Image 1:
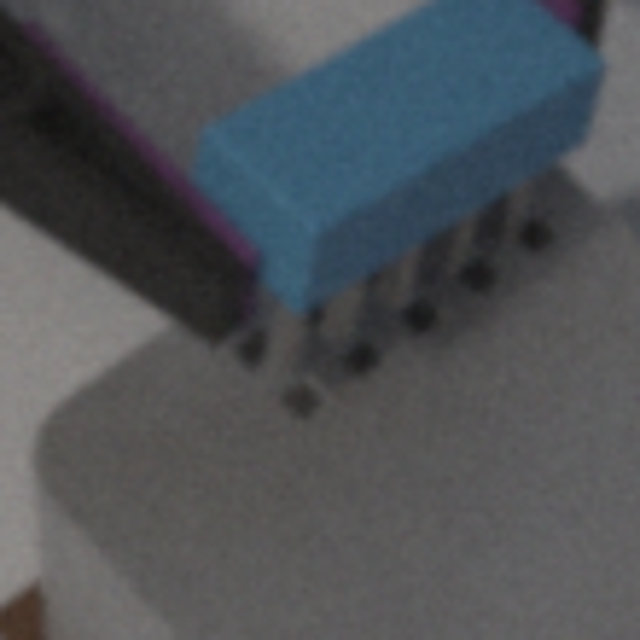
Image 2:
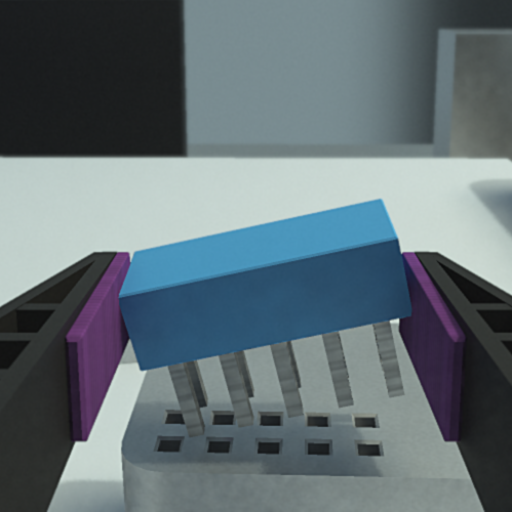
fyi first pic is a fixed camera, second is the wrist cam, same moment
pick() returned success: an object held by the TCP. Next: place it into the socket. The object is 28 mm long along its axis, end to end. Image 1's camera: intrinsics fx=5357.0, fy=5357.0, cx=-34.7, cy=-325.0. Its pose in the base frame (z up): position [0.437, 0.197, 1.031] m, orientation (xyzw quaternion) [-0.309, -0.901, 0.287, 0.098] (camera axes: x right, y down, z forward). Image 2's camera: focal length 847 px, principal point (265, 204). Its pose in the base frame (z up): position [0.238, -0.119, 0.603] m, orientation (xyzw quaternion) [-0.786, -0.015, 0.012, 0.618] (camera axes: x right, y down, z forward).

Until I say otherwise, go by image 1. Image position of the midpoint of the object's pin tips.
(365, 275)
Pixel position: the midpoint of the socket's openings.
(395, 288)
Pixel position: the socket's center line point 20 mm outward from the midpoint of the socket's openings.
(399, 184)
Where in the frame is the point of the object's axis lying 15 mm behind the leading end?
(388, 177)
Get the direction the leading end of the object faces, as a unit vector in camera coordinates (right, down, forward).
[-0.11, 0.74, 0.66]
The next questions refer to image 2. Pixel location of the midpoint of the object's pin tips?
(294, 398)
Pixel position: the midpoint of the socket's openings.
(269, 431)
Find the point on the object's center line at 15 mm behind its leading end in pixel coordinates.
(274, 317)
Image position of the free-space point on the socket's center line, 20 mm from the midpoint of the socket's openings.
(269, 321)
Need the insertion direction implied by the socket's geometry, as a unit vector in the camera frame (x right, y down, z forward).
[0.00, 0.95, 0.31]
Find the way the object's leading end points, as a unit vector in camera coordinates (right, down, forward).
[0.22, 0.92, 0.32]
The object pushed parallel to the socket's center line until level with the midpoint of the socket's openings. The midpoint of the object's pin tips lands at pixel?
(294, 433)
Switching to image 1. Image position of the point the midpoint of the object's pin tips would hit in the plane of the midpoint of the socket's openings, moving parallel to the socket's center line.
(364, 308)
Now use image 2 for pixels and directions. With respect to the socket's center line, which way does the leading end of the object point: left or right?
right
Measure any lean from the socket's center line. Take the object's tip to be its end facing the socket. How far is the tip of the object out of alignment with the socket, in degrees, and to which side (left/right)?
13 degrees, right
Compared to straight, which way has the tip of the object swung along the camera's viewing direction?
Away from the camera
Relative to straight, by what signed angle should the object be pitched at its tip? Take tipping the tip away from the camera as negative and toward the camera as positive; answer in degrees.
+2°
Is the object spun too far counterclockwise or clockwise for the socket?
Counterclockwise
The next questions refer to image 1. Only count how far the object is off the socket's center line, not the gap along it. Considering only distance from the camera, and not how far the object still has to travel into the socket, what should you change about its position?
Move it farther from the camera
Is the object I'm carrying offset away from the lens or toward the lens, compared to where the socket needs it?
It's offset toward the lens.
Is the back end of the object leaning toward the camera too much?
No
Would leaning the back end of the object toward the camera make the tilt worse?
No
